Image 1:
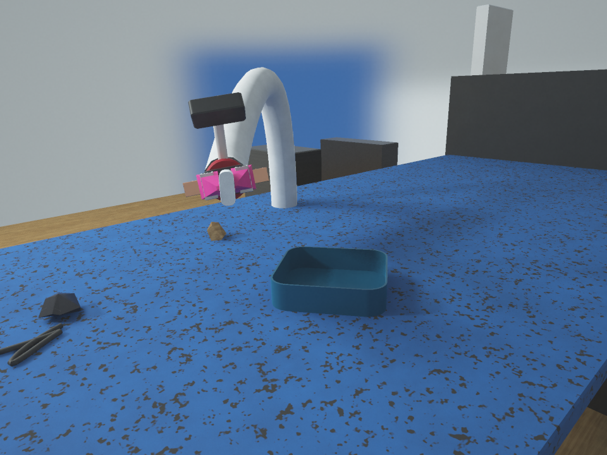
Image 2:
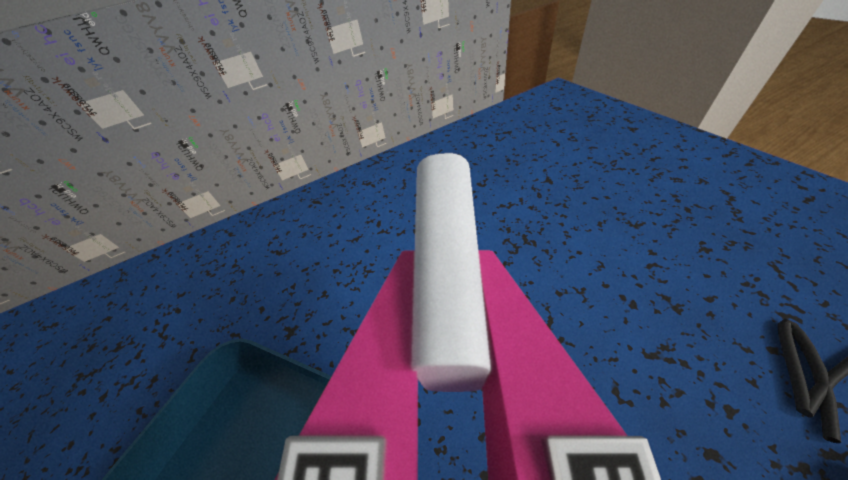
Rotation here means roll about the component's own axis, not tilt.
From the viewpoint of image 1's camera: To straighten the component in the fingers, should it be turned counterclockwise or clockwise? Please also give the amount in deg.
7 deg counterclockwise
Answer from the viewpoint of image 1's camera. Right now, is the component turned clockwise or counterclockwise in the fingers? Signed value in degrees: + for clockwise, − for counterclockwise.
7
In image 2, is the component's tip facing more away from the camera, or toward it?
Away
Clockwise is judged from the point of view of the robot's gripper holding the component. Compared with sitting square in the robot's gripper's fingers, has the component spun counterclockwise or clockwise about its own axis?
Counterclockwise
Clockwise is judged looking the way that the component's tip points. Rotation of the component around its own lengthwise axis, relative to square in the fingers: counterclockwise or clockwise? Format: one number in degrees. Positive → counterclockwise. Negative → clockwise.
7
